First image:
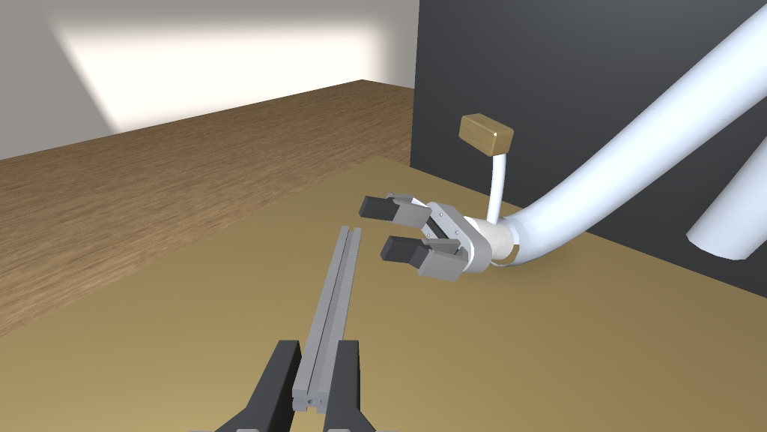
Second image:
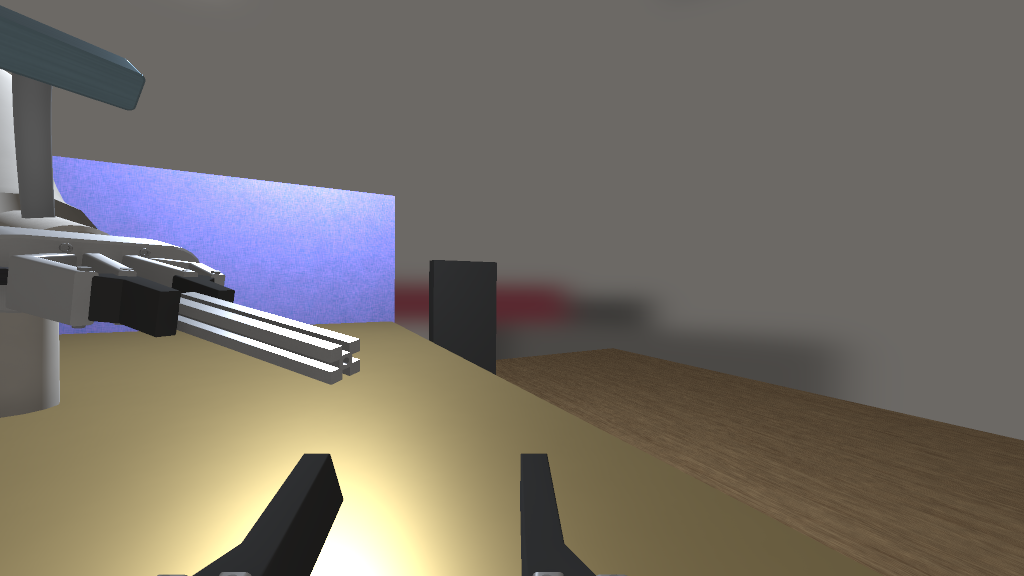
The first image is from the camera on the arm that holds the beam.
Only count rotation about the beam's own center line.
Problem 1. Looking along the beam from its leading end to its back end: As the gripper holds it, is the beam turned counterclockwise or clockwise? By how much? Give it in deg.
9° counterclockwise

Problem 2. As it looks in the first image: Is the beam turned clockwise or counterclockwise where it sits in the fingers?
Clockwise
